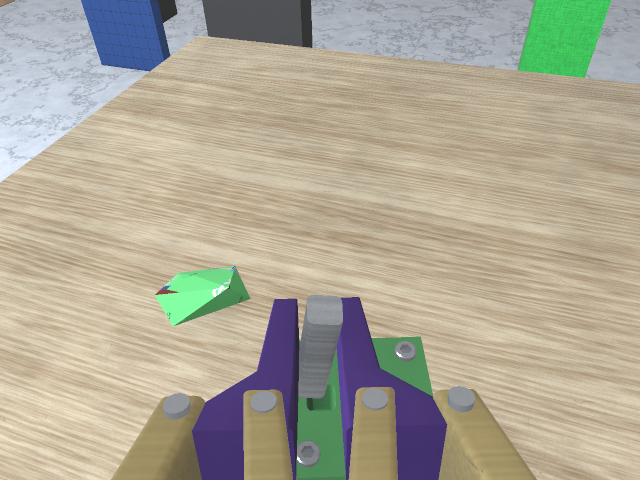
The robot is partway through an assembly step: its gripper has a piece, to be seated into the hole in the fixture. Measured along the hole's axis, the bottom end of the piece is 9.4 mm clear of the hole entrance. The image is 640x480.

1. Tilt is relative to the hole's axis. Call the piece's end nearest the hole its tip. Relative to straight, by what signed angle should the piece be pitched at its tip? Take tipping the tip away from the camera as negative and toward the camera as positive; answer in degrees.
+4°

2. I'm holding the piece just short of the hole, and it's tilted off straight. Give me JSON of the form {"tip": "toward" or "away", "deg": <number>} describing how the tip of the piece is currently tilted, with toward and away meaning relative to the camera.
{"tip": "away", "deg": 4}

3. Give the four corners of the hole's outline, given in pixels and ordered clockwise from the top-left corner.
[306, 385], [334, 384], [336, 410], [306, 411]

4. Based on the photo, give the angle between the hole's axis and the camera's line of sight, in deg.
30 deg

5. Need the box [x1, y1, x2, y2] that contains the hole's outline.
[306, 384, 336, 411]

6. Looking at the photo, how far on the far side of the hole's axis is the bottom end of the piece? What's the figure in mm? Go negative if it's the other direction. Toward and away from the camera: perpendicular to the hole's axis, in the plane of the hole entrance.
-1.6

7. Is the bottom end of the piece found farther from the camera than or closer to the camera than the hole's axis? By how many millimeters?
Closer, 1.6 mm

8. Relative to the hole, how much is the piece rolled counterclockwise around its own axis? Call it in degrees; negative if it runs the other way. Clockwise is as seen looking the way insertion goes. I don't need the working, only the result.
0

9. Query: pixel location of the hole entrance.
[321, 397]

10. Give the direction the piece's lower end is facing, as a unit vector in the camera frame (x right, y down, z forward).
[-0.11, 0.69, 0.71]

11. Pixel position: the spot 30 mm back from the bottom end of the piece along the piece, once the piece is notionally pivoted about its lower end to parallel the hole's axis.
[304, 308]

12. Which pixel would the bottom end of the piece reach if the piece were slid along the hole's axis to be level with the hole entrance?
[311, 403]

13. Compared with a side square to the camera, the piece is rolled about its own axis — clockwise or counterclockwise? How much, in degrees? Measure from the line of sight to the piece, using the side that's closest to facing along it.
Counterclockwise, 11 deg

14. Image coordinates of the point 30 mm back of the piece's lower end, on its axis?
[323, 315]

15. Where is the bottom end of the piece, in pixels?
[309, 384]
